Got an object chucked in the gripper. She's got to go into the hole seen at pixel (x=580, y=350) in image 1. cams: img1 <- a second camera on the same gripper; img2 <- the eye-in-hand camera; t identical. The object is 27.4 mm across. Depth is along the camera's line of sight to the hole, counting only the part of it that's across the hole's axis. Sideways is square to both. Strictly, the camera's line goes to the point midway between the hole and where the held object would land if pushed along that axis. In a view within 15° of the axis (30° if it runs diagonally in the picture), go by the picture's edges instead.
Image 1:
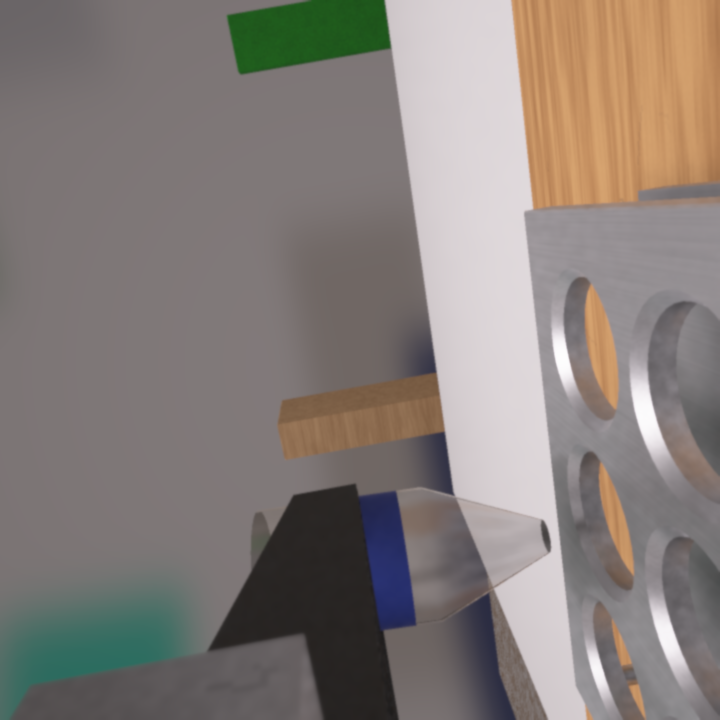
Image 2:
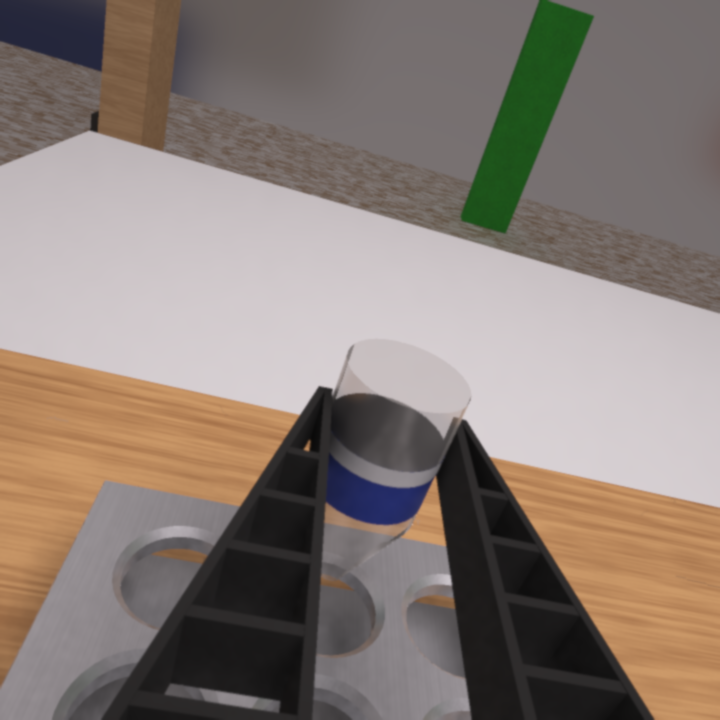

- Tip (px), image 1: (545, 536)
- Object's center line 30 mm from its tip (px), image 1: (405, 556)
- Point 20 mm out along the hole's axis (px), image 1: (481, 368)
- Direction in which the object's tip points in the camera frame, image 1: [0.99, -0.14, 0.00]
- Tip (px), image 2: (329, 569)
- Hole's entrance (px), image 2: (459, 623)
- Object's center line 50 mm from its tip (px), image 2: (394, 411)
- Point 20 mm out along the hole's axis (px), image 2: (486, 573)
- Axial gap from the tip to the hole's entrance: 11 mm
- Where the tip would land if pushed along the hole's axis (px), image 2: (319, 598)
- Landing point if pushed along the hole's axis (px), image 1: (597, 526)

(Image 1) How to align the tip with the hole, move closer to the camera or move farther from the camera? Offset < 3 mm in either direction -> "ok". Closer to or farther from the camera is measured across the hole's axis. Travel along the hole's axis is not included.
Closer

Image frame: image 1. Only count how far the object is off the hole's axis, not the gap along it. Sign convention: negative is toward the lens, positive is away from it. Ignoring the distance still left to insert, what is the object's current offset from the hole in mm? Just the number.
16

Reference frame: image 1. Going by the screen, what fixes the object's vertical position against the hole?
Bring it higher

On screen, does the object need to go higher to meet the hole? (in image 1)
Yes

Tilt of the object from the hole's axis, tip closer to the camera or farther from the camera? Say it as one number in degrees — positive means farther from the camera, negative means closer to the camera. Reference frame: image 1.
0

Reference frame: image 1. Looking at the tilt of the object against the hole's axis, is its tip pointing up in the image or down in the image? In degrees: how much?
Down, 2 degrees

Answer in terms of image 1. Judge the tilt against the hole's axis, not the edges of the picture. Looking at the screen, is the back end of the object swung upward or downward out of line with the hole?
upward
